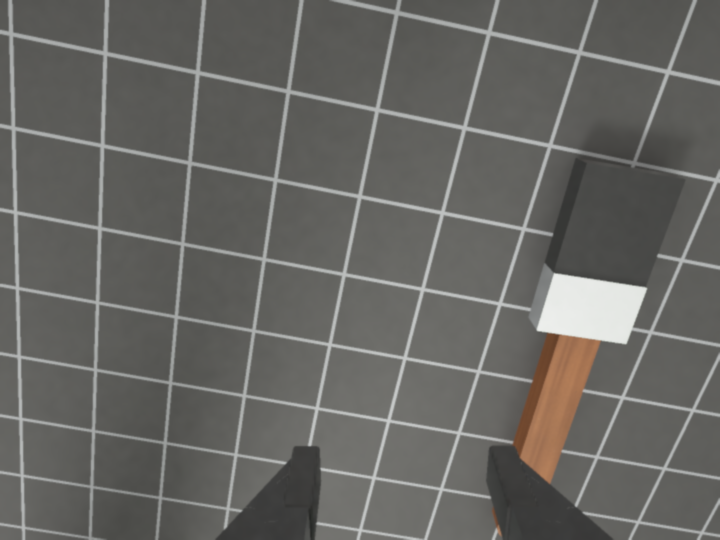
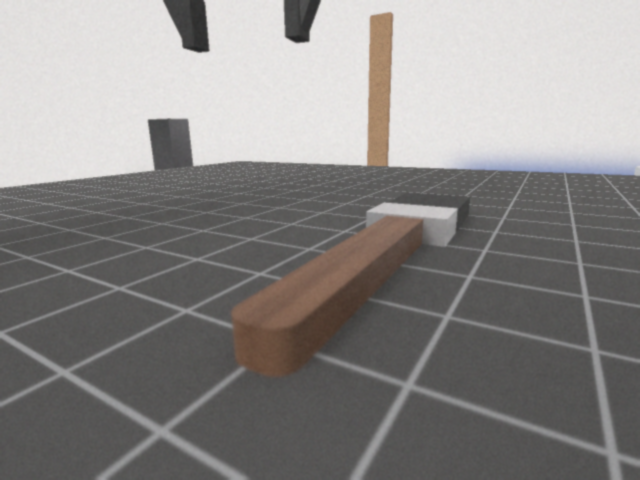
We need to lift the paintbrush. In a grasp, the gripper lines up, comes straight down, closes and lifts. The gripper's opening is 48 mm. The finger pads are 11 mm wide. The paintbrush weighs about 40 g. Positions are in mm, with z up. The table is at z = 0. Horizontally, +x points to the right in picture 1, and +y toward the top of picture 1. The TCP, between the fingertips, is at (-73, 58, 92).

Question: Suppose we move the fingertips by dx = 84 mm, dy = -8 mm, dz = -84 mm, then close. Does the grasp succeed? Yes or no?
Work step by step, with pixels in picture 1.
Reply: Open fingertips: (528, 347) and (639, 347)
Their height above the table: 8 mm
Way in: clear.
The fingers overlap it by 5 mm from their tips.
Width at the pads: 30 mm
Once gripped, the pads press on it about 10° from head-on.
Weight: about 40 g
Center of mass: (572, 341), 3 mm horizontally from the middle of where it's gripped
The pads can hold that.
Answer: Yes

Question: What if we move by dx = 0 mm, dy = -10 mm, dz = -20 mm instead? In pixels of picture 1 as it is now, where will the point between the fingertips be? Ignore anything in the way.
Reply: (397, 447)
